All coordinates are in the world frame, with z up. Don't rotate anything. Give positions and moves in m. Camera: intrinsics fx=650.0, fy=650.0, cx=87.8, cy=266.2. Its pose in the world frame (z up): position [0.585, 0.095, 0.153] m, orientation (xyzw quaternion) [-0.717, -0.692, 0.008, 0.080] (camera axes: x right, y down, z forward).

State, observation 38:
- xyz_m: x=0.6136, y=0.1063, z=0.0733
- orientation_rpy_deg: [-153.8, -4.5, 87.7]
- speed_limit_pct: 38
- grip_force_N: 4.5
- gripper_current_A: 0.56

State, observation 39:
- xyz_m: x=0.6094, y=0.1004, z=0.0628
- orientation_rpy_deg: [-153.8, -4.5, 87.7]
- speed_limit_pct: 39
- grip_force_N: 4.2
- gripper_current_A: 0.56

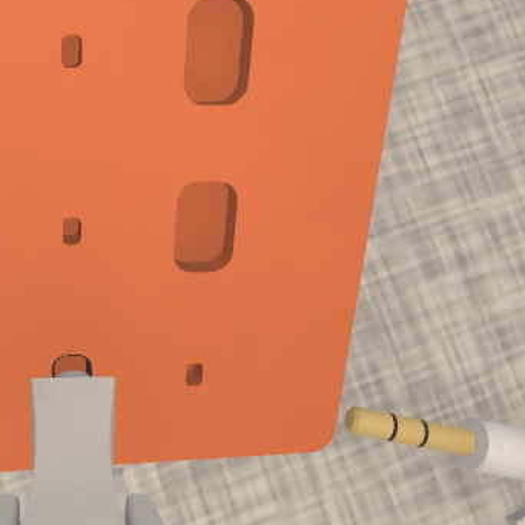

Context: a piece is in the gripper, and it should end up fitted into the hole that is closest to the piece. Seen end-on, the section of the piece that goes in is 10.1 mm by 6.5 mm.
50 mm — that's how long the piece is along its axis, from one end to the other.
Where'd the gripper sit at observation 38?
x=0.6136, y=0.1063, z=0.0733

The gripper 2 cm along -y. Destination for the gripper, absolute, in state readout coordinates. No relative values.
x=0.6094, y=0.0804, z=0.0628

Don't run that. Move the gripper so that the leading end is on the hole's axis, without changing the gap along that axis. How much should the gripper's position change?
x=0.0014, y=0.0004, z=-0.0007
